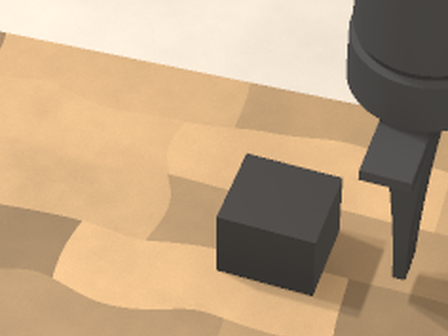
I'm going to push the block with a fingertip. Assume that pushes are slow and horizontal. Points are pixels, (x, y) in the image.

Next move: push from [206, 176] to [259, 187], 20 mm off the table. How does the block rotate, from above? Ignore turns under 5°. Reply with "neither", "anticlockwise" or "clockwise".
clockwise
